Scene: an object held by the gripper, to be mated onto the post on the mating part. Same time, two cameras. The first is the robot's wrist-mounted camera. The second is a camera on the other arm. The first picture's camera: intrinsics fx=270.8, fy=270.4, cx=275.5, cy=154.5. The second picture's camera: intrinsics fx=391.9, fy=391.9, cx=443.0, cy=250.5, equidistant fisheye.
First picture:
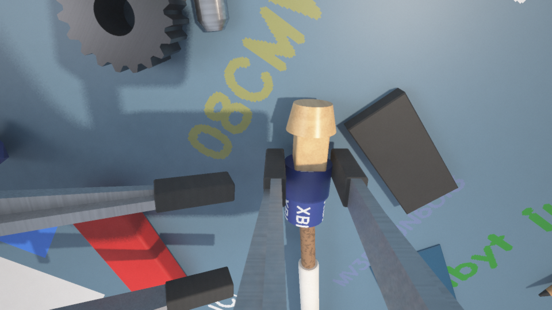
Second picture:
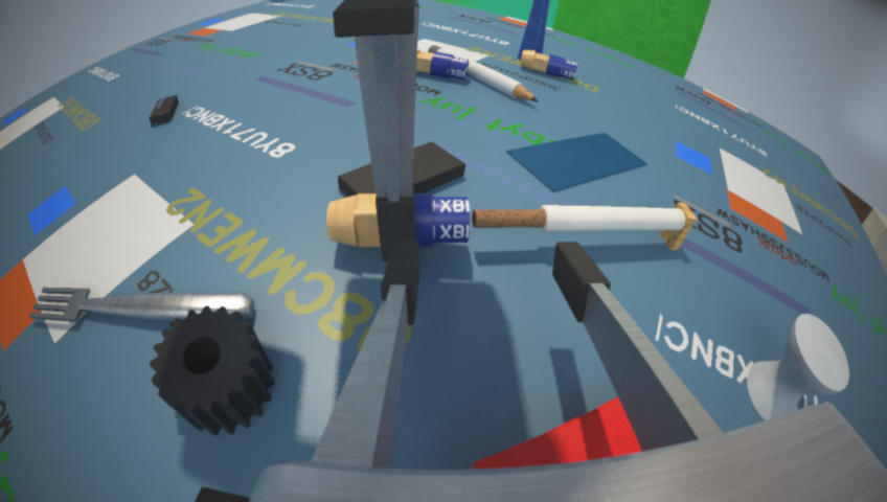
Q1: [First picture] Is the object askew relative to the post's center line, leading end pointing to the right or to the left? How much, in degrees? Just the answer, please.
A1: Left, 6°

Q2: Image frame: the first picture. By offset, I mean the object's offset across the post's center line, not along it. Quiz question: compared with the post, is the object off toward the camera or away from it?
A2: Toward it

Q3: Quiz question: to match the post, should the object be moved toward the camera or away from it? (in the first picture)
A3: Away from it

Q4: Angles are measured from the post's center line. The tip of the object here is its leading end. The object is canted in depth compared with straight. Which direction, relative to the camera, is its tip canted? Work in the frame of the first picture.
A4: Toward the camera
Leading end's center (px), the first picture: [303, 215]
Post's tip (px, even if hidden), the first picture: [307, 219]
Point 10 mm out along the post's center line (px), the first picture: [306, 204]
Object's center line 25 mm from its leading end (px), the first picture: [307, 173]
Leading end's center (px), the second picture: [467, 219]
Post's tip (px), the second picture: [474, 218]
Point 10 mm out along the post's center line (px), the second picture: [451, 219]
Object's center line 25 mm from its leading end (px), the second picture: [409, 220]
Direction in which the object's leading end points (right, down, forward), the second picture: [1.00, -0.01, 0.05]
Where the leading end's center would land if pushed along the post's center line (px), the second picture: [475, 219]
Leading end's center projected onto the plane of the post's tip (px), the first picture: [304, 221]

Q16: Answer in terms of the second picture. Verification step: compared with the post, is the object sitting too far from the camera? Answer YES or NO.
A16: NO

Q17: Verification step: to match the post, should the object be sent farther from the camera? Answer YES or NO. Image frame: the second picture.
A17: YES
